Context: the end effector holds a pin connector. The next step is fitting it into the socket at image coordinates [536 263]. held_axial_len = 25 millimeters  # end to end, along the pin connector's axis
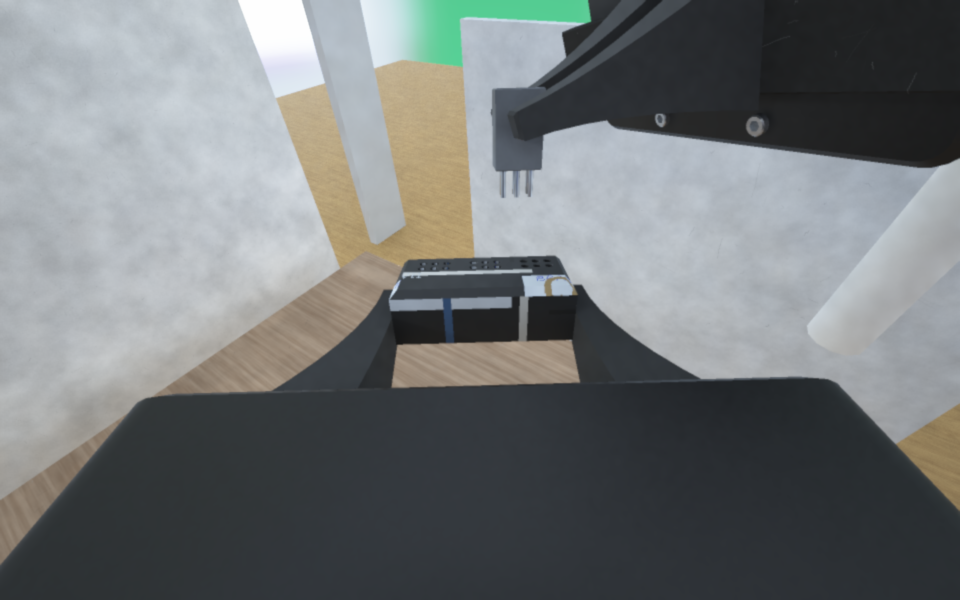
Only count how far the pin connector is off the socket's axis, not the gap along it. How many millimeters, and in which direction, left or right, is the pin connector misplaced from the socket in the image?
6.4 mm, left

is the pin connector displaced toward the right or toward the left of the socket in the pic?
toward the left

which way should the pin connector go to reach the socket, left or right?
right

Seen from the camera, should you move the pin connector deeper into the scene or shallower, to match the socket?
Deeper

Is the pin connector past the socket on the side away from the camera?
No
